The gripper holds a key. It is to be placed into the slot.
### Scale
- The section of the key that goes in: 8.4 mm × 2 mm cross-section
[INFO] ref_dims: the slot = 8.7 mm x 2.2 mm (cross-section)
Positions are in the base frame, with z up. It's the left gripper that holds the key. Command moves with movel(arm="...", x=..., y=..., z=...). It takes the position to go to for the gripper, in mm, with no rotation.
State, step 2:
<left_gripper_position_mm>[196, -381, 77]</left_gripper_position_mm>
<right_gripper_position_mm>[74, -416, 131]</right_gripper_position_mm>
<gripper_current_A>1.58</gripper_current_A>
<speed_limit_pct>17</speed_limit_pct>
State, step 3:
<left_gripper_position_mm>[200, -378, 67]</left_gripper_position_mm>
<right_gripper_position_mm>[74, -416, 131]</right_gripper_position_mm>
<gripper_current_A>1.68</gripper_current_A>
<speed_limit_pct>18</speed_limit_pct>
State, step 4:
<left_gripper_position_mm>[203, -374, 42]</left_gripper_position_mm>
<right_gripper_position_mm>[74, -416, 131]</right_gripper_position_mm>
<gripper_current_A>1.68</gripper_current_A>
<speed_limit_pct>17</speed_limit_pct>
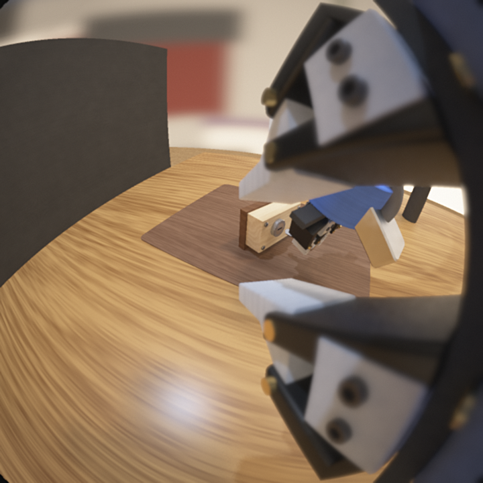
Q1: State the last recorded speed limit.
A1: 17%
